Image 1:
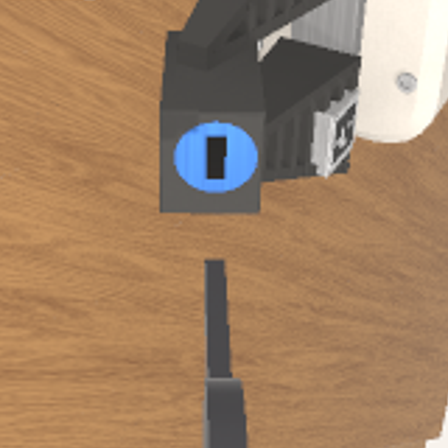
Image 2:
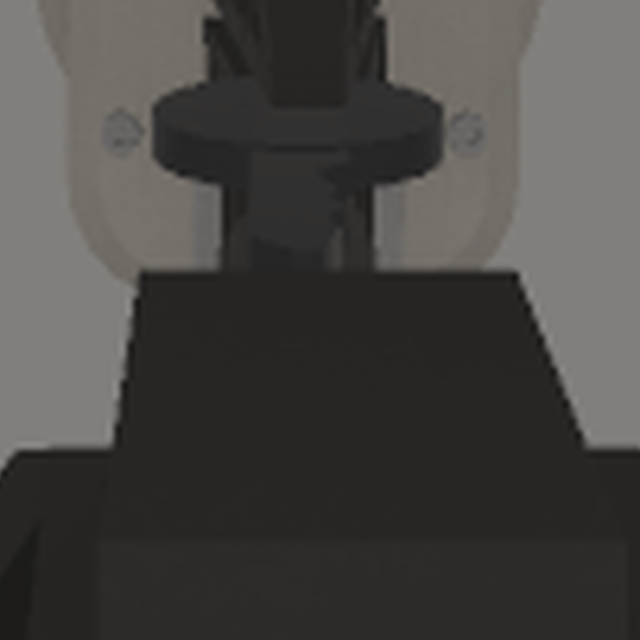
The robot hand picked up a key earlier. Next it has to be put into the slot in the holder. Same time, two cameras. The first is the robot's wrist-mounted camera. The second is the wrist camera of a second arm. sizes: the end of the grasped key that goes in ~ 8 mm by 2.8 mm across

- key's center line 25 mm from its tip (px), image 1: (219, 406)
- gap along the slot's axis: 26 mm
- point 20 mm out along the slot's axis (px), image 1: (217, 231)
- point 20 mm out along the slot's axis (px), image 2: (290, 311)
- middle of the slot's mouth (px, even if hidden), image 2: (299, 442)
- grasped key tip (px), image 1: (213, 266)
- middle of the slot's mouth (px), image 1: (215, 157)
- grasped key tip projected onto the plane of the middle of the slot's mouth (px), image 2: (325, 432)
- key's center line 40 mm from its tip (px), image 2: (296, 124)
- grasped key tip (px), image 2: (309, 270)
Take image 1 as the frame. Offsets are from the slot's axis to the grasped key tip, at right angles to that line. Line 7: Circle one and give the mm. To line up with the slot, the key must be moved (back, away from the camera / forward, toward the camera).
Forward, toward the camera, 1 mm
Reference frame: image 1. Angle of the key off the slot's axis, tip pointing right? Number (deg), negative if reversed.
-1
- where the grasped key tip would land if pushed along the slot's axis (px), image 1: (212, 165)
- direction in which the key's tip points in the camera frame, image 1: [-0.01, -0.47, 0.88]
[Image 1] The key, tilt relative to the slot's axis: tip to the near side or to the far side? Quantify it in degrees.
0°
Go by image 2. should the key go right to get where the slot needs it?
no
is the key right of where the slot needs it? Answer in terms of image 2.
yes
